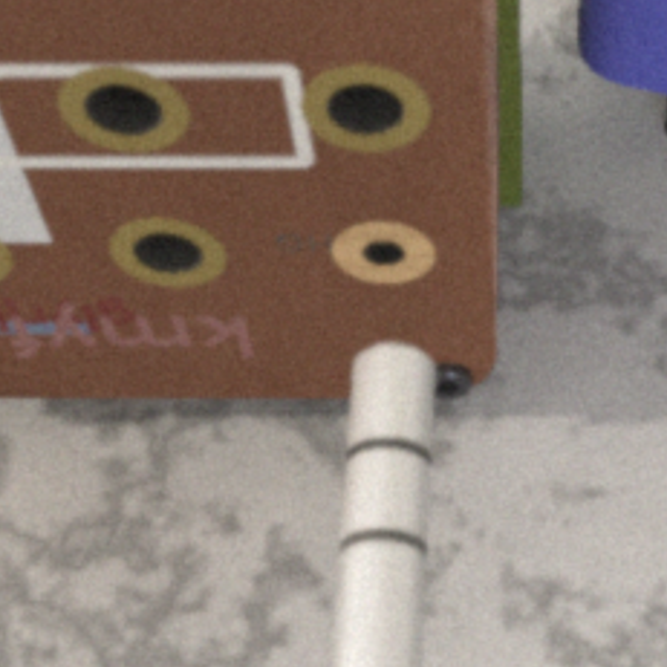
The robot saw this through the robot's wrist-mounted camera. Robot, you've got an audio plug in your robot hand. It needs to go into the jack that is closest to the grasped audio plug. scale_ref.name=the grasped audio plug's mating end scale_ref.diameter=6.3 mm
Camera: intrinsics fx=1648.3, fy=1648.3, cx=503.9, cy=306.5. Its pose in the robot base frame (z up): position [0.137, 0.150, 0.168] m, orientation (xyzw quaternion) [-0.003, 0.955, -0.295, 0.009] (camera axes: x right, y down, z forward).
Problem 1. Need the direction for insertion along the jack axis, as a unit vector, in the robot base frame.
[0.00, -1.00, 0.00]

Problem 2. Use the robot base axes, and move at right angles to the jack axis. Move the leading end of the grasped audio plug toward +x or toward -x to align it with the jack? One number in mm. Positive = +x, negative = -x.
+4

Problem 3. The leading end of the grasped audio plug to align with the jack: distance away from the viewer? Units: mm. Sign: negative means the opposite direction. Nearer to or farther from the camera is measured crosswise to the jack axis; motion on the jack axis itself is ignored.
+3

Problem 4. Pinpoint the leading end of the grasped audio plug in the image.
x=394, y=357

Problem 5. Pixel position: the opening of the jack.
x=365, y=109

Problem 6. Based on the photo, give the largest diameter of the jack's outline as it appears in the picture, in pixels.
79 px

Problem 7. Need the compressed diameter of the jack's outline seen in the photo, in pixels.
52 px

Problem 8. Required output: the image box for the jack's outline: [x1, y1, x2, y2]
[325, 83, 404, 135]

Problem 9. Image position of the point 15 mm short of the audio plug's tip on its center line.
x=385, y=529

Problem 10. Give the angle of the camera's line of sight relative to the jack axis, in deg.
49 deg

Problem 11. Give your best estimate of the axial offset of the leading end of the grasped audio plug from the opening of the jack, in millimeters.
28 mm

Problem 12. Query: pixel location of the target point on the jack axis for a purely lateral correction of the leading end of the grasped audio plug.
x=345, y=374

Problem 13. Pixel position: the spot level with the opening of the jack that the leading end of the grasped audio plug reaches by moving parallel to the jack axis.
x=409, y=90
